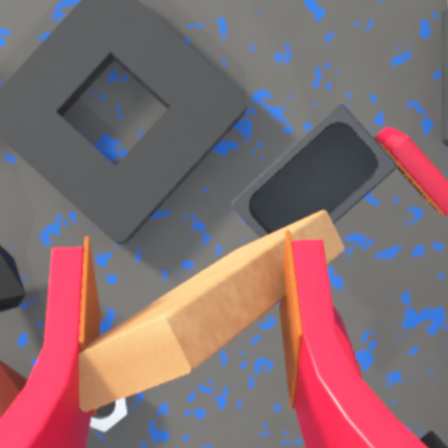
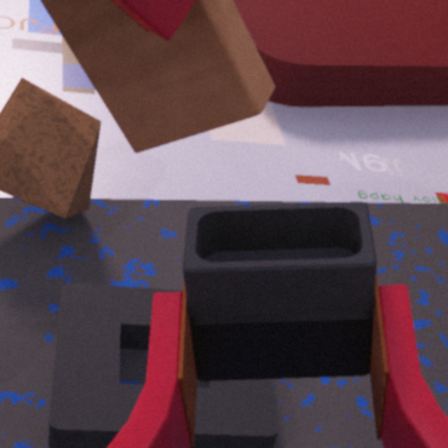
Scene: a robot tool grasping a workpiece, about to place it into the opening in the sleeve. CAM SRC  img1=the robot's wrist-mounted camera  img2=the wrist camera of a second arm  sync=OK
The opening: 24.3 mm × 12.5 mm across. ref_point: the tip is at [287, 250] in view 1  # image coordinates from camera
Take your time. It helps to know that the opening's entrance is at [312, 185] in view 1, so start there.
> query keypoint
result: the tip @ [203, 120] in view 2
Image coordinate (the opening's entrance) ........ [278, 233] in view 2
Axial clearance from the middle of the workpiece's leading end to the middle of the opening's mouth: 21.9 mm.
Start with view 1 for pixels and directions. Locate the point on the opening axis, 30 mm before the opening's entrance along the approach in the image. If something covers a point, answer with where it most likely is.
[306, 192]

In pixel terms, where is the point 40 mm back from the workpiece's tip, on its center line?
[161, 339]

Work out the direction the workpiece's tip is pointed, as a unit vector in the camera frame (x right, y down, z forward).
[0.48, -0.33, 0.81]

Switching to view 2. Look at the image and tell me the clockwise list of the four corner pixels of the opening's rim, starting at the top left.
[198, 211], [357, 206], [364, 257], [194, 262]

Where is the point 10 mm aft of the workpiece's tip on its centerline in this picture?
[164, 49]

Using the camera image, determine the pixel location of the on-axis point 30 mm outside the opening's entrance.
[272, 39]

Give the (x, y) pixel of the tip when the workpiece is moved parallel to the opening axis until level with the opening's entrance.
[216, 256]

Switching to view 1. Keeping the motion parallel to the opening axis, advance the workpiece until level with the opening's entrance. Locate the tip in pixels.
[294, 238]

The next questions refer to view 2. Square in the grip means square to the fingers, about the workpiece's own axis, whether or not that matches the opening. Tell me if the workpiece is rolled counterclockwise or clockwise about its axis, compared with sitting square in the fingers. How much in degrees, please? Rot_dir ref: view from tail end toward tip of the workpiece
counterclockwise, 29°

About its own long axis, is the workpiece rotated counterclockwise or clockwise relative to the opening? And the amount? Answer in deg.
clockwise, 16°

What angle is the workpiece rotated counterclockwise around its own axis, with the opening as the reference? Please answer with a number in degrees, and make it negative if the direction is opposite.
-16

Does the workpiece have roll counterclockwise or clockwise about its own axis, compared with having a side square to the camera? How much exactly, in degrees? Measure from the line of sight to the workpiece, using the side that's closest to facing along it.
clockwise, 31°

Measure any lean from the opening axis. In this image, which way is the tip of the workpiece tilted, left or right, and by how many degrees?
Right, 23 degrees

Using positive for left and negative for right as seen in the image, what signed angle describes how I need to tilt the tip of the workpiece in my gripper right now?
23°

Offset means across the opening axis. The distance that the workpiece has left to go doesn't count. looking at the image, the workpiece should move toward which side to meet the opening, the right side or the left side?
the right side

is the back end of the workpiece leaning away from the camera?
yes

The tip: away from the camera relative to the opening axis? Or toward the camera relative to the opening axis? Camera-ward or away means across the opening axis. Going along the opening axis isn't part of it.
toward

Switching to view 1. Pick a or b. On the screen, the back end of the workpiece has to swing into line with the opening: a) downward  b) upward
b

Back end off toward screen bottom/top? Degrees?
Toward screen bottom, 12°
